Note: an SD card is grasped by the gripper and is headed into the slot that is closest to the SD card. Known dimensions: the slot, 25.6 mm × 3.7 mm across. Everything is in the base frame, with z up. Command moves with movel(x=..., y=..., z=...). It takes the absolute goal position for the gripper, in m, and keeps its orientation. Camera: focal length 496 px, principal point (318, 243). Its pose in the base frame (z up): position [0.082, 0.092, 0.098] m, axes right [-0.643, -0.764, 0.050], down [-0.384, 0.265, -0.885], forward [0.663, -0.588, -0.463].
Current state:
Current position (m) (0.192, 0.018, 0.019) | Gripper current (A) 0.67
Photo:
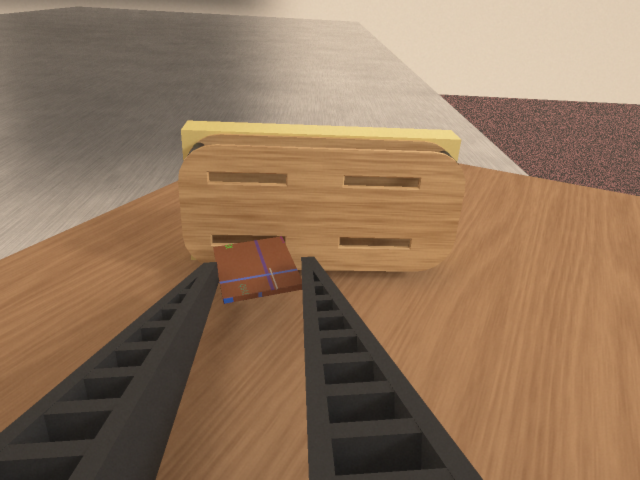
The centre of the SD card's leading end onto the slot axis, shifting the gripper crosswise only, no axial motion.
movel(x=0.192, y=0.018, z=0.019)

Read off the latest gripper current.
0.67 A

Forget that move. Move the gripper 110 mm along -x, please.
movel(x=0.082, y=0.018, z=0.019)
